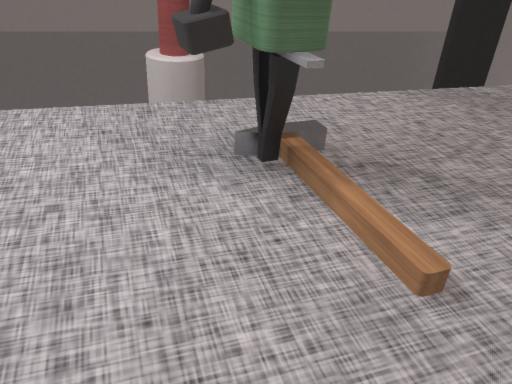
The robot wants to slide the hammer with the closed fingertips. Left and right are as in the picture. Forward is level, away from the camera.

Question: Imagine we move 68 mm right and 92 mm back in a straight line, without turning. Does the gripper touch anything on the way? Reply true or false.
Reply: true
